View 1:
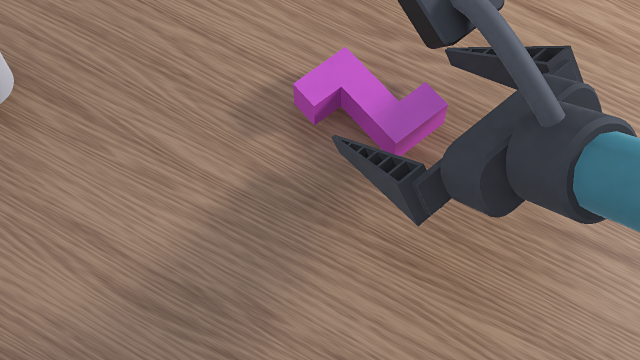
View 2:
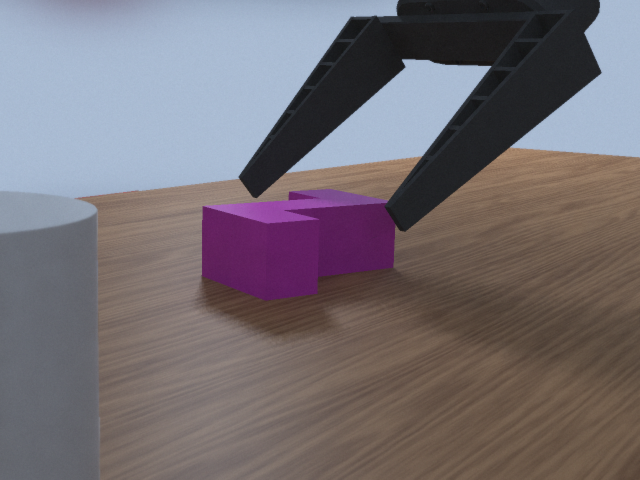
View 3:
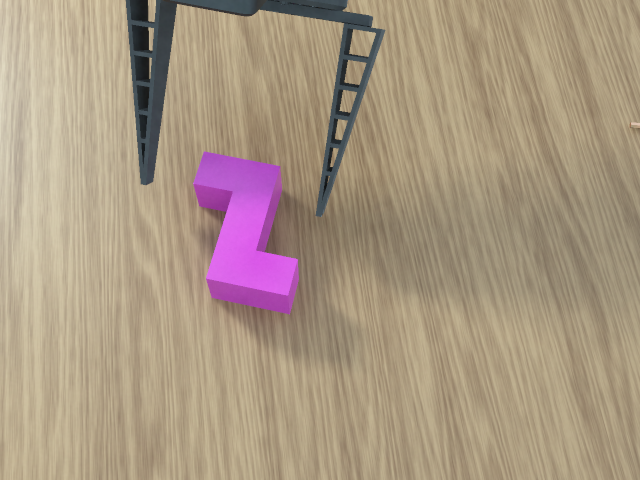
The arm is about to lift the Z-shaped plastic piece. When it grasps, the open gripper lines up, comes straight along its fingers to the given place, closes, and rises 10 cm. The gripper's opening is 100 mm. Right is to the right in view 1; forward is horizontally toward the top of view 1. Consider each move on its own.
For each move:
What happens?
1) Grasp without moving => It's held firmly, and lifts cleanly.
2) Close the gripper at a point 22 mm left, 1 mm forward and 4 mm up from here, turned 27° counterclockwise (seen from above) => It slips out of the fingers as they lift.
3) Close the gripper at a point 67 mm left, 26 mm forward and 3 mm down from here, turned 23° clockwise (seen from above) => It slips out of the fingers as they lift.
